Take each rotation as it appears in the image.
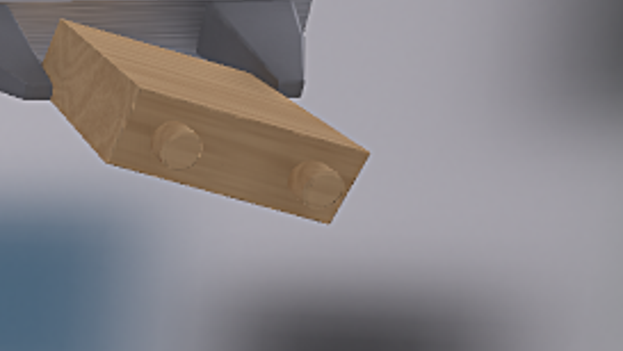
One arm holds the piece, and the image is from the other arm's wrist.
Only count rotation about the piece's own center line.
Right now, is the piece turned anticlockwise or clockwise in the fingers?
clockwise

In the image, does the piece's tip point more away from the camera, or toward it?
toward
